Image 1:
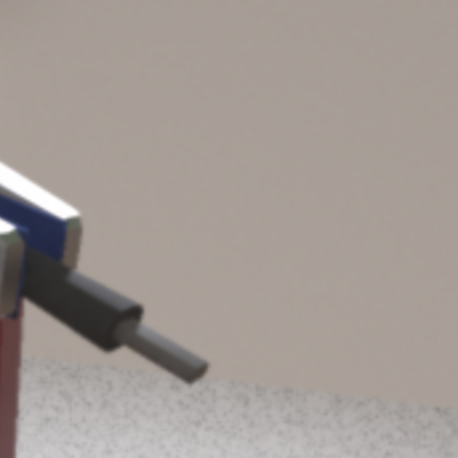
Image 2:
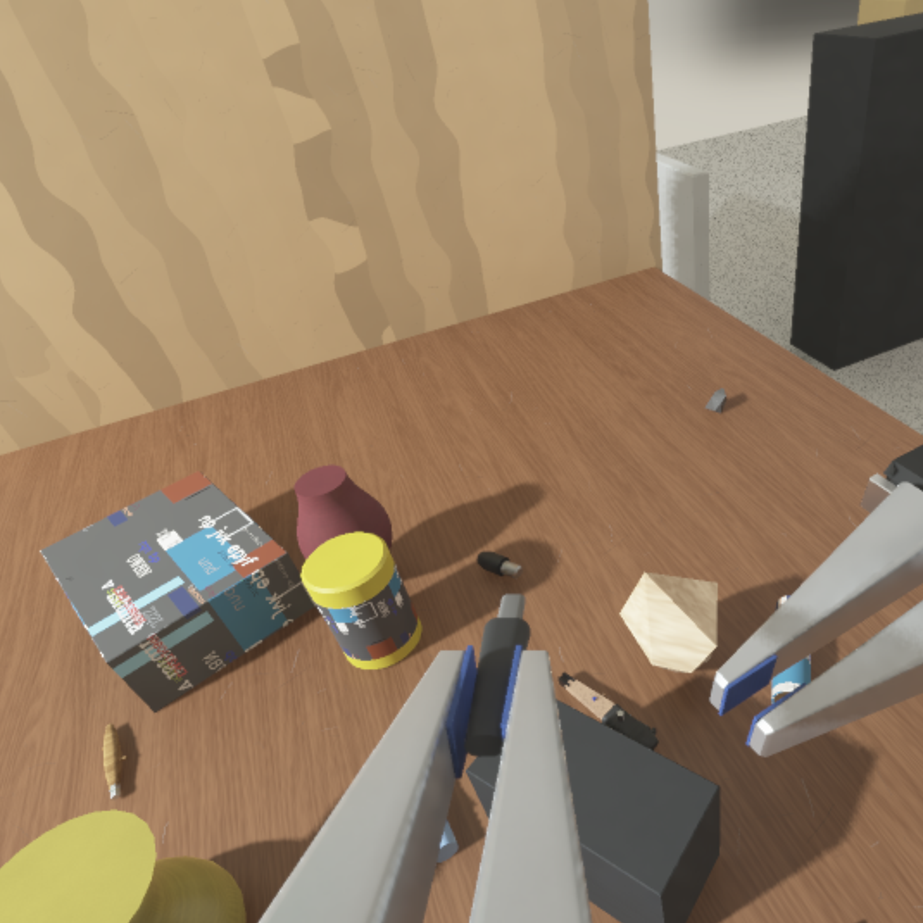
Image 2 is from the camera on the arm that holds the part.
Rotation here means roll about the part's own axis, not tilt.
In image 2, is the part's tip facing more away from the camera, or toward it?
away
